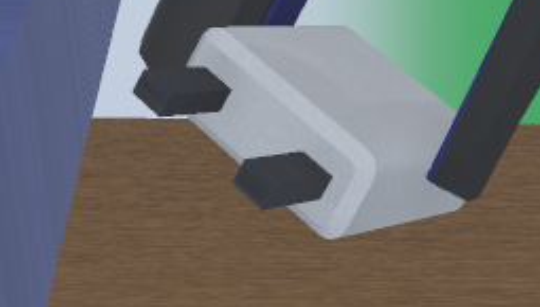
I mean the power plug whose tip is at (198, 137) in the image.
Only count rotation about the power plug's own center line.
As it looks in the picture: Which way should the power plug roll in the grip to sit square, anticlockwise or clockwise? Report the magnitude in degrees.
12.6 degrees anticlockwise
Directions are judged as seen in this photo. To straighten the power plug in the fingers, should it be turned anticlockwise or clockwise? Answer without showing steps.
Anticlockwise
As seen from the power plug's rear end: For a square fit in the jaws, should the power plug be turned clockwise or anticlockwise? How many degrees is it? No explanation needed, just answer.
12.6 degrees clockwise
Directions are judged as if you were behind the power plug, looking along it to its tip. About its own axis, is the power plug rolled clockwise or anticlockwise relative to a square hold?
Anticlockwise
